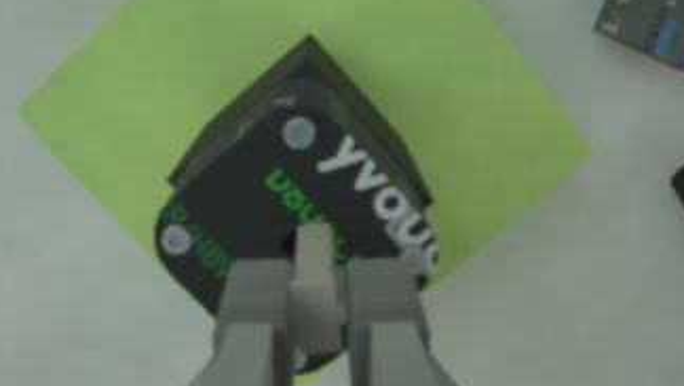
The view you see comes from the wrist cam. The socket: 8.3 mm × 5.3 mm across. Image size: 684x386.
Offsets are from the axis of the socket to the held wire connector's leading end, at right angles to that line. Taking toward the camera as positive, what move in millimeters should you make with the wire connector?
-2.6 mm
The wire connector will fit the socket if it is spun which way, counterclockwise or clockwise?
counterclockwise
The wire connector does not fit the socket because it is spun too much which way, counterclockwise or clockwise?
clockwise
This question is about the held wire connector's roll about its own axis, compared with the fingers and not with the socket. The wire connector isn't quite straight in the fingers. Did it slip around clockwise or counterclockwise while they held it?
It slipped around counterclockwise, 7 degrees.
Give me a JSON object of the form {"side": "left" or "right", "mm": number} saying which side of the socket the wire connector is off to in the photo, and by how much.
{"side": "right", "mm": 1.6}
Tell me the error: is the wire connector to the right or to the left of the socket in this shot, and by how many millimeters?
To the right, 1.6 millimeters
